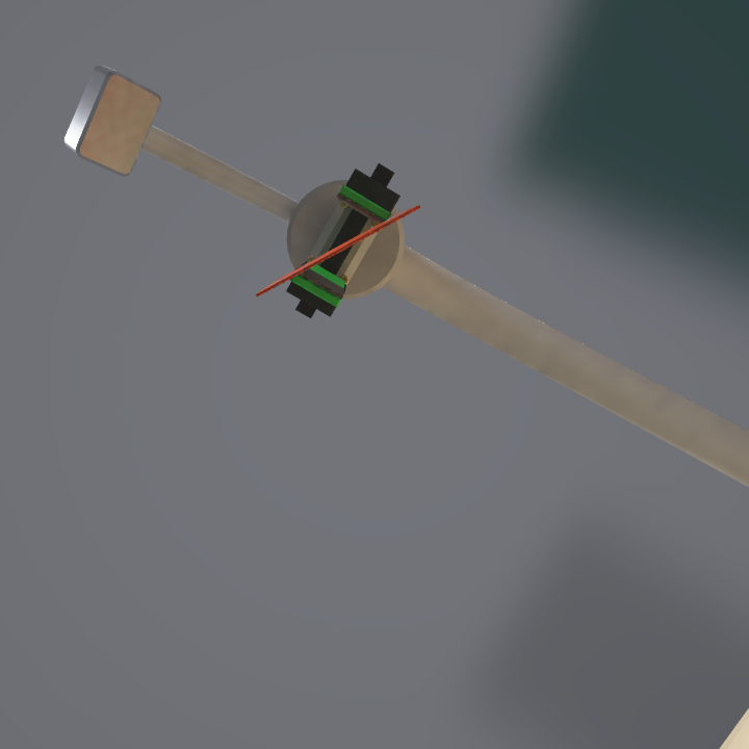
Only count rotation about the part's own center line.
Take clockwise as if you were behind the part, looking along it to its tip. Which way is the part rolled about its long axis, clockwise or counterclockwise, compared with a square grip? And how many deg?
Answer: 31° counterclockwise
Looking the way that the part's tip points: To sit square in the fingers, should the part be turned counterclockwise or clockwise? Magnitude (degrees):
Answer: 31° clockwise
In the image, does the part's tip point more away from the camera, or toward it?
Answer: Toward
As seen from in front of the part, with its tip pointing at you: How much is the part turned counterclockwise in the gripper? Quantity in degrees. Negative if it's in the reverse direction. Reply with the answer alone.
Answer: -31
